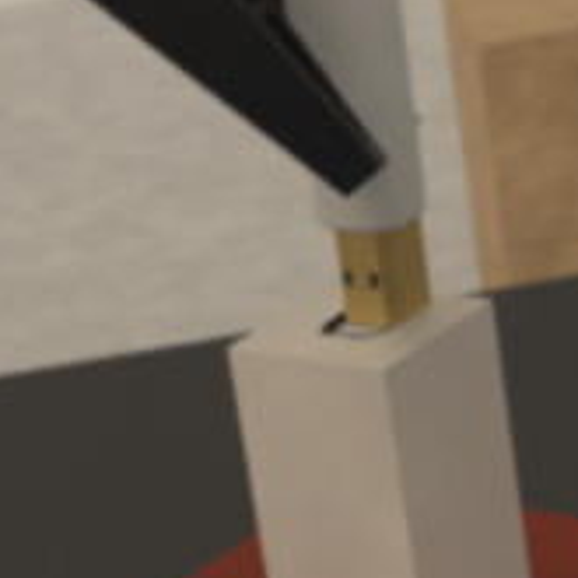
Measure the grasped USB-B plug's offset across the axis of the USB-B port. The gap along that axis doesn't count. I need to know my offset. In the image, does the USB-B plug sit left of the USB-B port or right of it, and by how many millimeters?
Right of it, 3.0 mm

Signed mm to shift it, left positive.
3.0 mm

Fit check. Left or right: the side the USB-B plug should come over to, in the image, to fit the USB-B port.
Left

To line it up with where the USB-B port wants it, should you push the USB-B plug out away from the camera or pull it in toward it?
Push out
